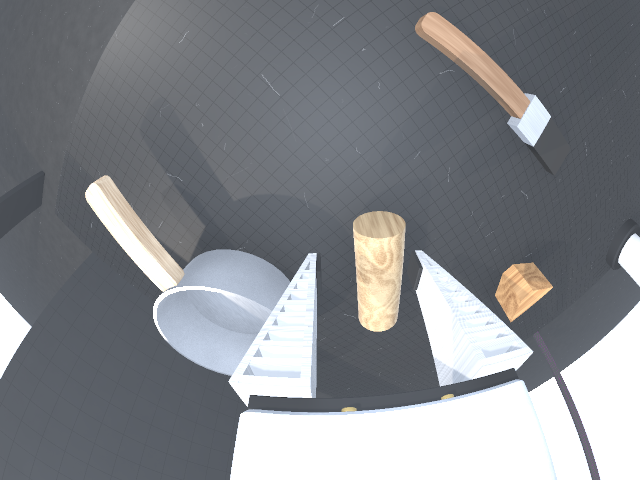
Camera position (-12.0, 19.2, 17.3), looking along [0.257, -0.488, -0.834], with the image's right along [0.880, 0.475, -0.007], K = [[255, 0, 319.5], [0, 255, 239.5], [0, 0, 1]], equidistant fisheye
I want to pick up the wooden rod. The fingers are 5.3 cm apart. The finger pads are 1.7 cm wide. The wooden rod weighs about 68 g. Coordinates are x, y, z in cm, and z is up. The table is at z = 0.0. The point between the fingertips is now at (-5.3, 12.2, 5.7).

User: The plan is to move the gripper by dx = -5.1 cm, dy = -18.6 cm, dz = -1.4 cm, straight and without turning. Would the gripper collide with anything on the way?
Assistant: Yes.

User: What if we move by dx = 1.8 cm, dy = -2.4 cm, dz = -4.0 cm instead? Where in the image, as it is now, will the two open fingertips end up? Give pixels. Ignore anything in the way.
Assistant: (325, 262) and (392, 260)

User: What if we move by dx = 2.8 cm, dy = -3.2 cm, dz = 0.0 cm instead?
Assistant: (334, 310) and (408, 306)

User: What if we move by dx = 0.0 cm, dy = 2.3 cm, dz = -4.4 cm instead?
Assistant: (337, 201) and (410, 200)

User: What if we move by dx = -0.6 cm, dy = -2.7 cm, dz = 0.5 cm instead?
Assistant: (291, 295) and (376, 293)

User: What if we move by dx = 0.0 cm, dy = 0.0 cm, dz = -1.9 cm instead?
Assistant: (321, 245) and (401, 243)

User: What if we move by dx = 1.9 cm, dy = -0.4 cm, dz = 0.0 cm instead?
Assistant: (346, 280) and (426, 276)

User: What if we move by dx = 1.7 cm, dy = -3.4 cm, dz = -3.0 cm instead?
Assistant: (319, 278) and (387, 276)
